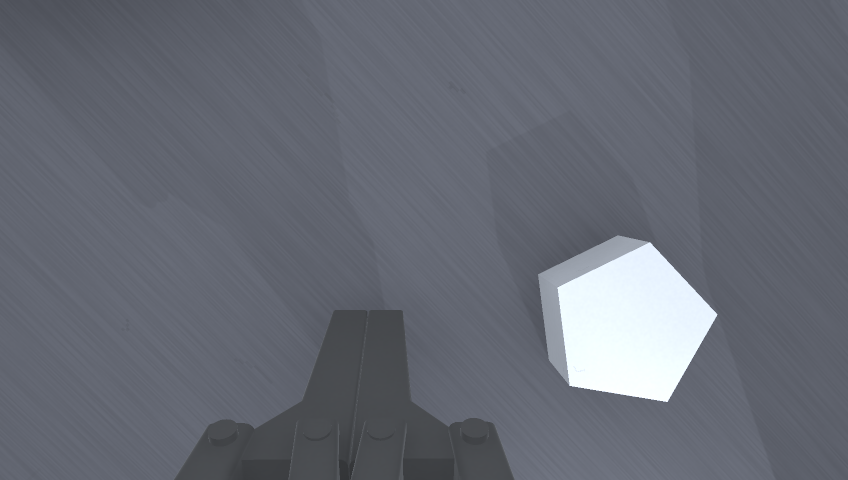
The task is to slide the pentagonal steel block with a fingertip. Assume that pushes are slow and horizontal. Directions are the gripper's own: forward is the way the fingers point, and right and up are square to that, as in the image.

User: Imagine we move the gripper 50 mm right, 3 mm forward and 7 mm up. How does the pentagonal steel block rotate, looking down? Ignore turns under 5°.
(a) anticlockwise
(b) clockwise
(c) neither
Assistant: c
